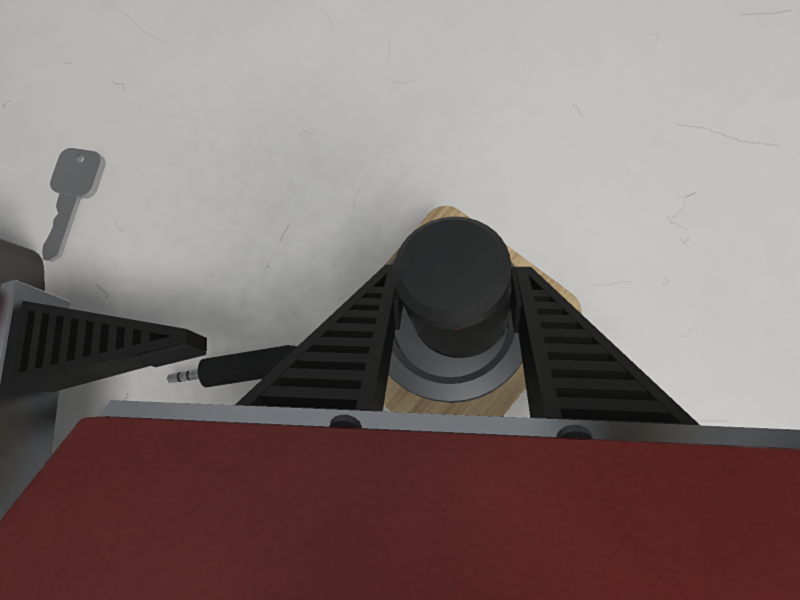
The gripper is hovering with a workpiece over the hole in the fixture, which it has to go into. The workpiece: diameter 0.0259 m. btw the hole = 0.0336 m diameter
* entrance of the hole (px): (448, 316)
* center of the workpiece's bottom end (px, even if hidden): (460, 313)
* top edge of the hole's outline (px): (447, 259)
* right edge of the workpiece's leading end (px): (502, 311)
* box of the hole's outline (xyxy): [390, 259, 509, 376]
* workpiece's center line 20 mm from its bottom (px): (454, 282)
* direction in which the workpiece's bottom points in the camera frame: [0.19, 0.39, 0.90]
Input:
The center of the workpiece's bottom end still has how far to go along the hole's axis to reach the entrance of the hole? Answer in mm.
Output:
Hard to tell when looking along the axis: probably 4 to 20 mm. A look from the side would help.
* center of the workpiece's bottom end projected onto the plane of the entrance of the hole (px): (461, 317)
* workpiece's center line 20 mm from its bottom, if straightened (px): (458, 298)
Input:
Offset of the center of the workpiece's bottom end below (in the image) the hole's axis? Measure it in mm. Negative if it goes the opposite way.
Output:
0
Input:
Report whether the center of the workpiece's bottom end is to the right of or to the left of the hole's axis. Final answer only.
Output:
right
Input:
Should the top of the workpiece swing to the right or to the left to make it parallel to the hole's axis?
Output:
right
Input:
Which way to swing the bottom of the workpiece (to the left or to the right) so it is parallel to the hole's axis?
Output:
left
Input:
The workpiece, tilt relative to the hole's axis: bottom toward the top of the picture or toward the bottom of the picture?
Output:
down
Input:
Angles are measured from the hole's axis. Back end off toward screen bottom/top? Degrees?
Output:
Toward screen top, 11°
